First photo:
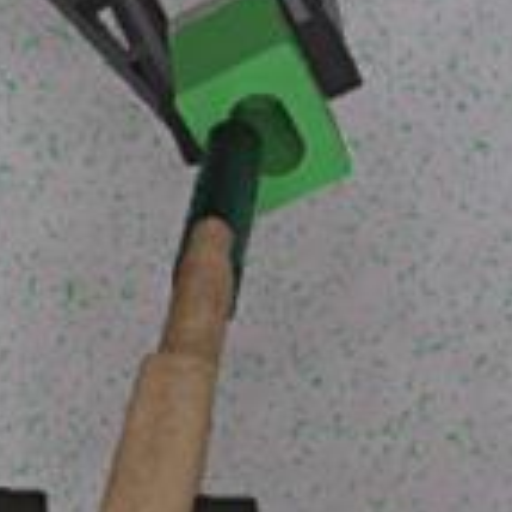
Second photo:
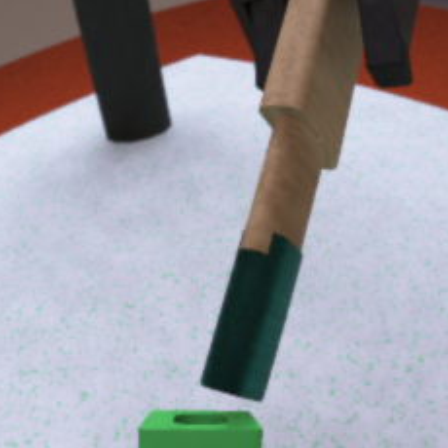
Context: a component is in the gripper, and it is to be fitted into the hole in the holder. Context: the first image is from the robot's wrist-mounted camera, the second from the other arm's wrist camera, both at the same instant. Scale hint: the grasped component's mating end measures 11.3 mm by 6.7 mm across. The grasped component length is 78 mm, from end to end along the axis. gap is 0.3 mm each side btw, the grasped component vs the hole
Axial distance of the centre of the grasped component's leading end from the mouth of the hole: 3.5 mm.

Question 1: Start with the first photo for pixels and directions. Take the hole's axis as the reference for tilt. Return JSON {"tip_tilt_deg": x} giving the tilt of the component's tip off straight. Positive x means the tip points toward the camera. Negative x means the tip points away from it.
{"tip_tilt_deg": 6}

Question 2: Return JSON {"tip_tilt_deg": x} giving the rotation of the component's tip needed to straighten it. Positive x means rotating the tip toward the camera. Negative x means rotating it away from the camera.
{"tip_tilt_deg": -6}

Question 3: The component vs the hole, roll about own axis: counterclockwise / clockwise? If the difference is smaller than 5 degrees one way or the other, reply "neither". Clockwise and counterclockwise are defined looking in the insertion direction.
clockwise

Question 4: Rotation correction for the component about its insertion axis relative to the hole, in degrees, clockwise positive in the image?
-31

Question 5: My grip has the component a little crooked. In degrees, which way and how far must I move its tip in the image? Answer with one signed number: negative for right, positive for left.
15°

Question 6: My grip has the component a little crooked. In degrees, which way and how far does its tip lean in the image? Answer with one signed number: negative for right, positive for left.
-15°

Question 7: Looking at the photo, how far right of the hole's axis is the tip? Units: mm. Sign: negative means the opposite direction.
-4.4

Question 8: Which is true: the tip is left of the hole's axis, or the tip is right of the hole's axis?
left
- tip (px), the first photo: [233, 156]
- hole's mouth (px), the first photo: [267, 136]
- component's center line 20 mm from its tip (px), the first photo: [206, 281]
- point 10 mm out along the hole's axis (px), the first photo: [278, 180]
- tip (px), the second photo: [231, 394]
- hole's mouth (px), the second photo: [200, 418]
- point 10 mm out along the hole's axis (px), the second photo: [200, 345]
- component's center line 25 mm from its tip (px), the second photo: [280, 218]
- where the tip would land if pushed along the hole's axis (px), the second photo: [231, 420]
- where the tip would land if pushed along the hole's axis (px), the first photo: [230, 142]

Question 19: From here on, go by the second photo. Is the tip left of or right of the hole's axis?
right

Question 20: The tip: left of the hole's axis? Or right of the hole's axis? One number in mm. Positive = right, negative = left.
4.2
